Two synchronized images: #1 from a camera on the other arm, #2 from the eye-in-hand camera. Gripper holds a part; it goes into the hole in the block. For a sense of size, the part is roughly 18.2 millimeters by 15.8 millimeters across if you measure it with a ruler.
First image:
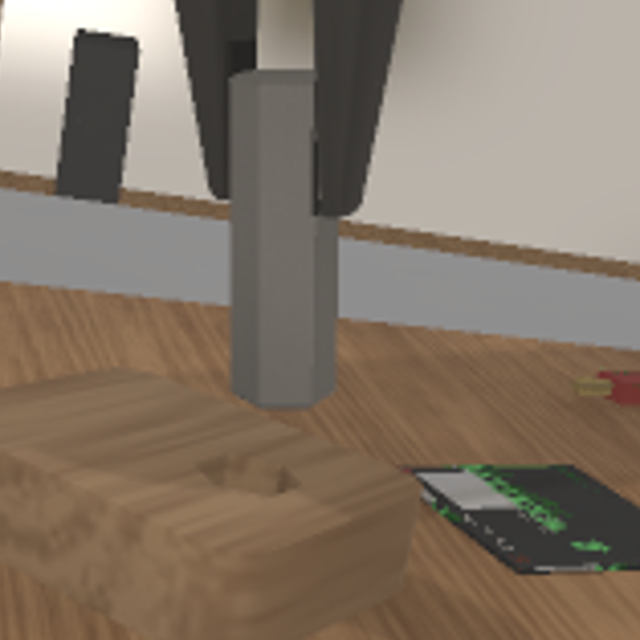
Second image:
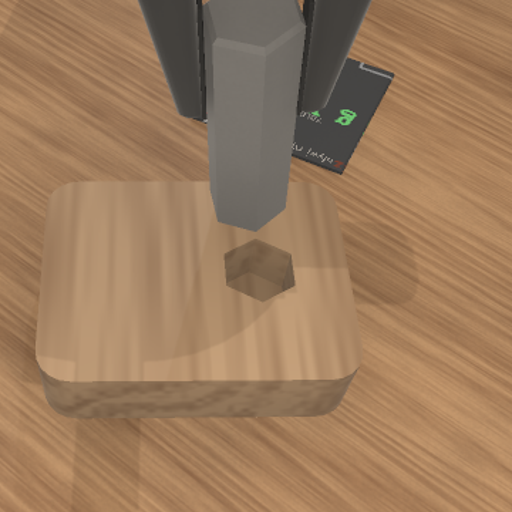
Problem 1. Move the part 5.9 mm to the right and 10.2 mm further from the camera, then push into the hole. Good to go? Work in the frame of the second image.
Not yet. That move goes the wrong way. Swing the part's rear end 5 deg to the right and 8 deg further from the camera, pivoting on its tip. Roll it 8 deg clockwise, as seen from its rear end. Move the part 5.9 mm to the right and 10.2 mm nearer to the camera. Then push it straight in.
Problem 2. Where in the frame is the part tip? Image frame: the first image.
(282, 395)
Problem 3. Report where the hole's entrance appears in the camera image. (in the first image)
(248, 474)
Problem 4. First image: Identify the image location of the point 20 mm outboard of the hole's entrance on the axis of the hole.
(268, 361)
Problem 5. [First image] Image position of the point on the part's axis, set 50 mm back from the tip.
(285, 104)
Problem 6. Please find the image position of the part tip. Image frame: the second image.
(247, 201)
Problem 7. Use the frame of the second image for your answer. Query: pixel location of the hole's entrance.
(259, 269)
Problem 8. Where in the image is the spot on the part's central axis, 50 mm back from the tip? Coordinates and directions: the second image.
(252, 34)
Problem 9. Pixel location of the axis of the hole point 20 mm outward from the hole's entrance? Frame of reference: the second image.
(271, 214)
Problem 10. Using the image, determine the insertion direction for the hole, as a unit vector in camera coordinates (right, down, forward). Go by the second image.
[-0.02, 0.51, 0.86]
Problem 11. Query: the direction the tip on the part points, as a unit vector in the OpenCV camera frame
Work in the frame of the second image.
[0.08, 0.40, 0.91]
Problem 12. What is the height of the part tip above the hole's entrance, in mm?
11.3 mm
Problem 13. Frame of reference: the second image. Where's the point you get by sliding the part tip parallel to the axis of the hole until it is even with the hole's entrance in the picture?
(241, 232)
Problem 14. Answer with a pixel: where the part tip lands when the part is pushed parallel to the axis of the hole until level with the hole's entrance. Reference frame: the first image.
(271, 456)
